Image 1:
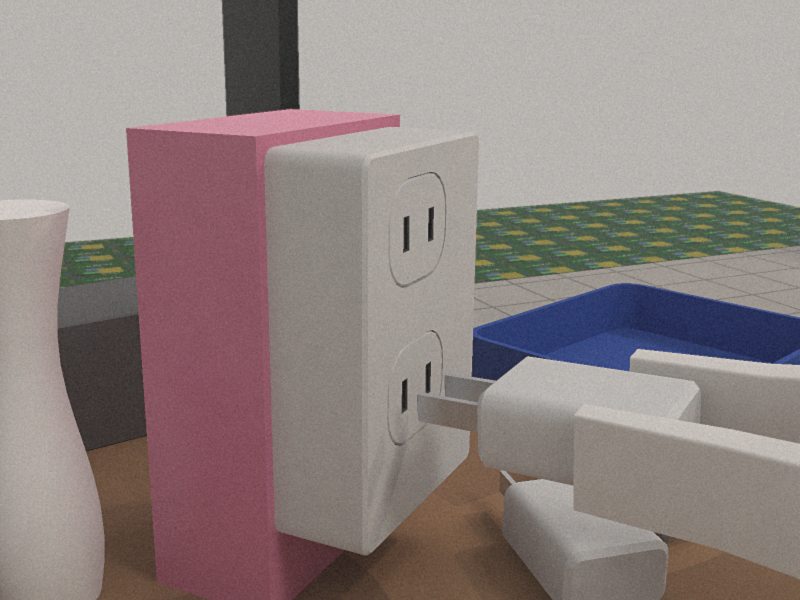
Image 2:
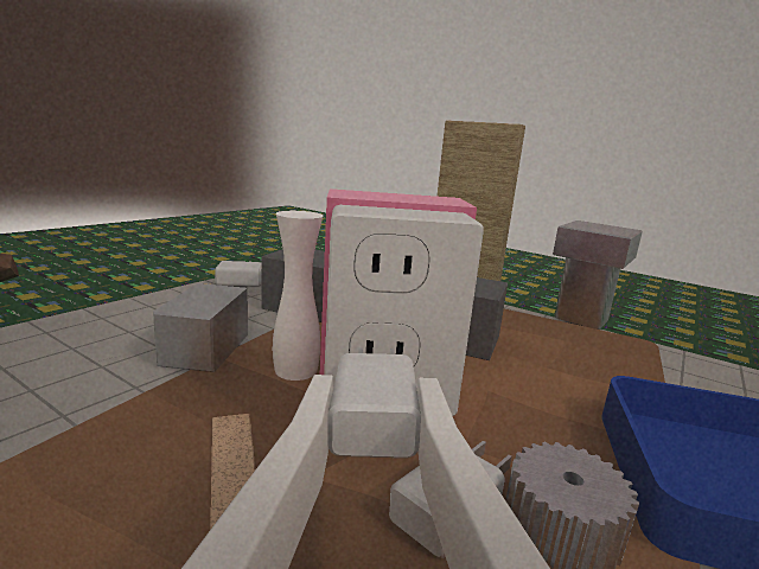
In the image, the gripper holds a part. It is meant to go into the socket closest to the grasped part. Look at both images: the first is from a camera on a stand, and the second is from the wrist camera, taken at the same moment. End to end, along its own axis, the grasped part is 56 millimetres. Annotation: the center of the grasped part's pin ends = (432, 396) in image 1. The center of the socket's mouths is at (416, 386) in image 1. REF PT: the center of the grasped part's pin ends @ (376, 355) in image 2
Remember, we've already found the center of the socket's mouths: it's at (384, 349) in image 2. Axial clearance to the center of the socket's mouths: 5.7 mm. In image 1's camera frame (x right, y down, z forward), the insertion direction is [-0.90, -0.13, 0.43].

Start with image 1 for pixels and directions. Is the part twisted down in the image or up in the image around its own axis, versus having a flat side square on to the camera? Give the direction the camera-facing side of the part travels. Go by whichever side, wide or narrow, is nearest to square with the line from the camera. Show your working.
Across its leading end, its midline runs from (431, 383) to (432, 409)
Square to the camera, that would run from (434, 382) to (429, 410)
So it's rolled about 26° down in the image
Final answer: down
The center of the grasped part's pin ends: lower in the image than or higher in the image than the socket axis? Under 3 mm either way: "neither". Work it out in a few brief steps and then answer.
Leading end at (432, 396), socket at (416, 386)
Gap along the axis ≈ 5.7 mm
Pushed straight in, it lands at (409, 391)
Its miss has a component of 6.2 px down in the image
Scale that way ≈ 4.37 px/mm
Offset = 6.2 / 4.37 = 1.4 mm
Final answer: neither
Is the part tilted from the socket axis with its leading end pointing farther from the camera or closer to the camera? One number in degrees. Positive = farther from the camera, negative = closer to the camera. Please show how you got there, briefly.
If it were straight, the part would be seen about 68° from end-on
It's seen about 63° from end-on
Its back end leans 68 - 63 = 5° closer to the camera, so its leading end points farther from the camera
Final answer: +5
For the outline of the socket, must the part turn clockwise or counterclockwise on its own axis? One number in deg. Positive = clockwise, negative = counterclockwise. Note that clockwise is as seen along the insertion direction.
+2
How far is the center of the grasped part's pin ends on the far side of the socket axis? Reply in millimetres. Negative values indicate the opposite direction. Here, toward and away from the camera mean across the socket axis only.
-3.6
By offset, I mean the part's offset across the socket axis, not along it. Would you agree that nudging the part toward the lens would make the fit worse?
Yes
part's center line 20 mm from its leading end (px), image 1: (513, 410)
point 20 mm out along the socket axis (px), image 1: (497, 401)
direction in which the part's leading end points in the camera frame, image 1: [-0.86, -0.11, 0.50]
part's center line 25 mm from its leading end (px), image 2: (375, 383)
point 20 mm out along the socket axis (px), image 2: (388, 372)
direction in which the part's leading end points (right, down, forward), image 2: [0.00, -0.27, 0.96]
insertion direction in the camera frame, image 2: [-0.07, -0.31, 0.95]
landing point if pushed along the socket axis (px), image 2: (375, 349)
